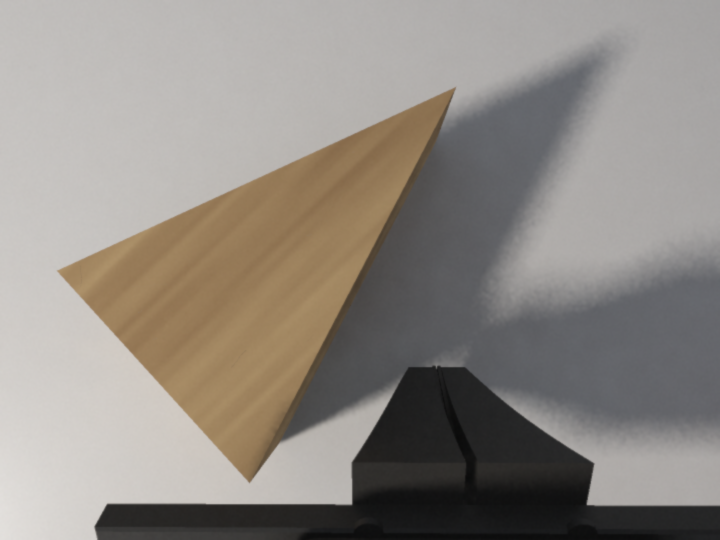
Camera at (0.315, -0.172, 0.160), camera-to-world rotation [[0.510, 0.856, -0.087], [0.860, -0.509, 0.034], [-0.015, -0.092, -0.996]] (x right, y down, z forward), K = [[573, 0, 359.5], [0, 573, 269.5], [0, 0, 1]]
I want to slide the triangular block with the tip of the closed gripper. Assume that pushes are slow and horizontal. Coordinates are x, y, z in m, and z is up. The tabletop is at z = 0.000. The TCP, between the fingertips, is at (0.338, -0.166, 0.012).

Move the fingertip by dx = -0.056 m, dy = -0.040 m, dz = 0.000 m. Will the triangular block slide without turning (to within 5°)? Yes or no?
No

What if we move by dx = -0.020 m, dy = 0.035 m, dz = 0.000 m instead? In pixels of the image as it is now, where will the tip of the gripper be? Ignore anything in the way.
(510, 253)

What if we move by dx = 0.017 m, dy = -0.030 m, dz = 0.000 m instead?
(368, 510)
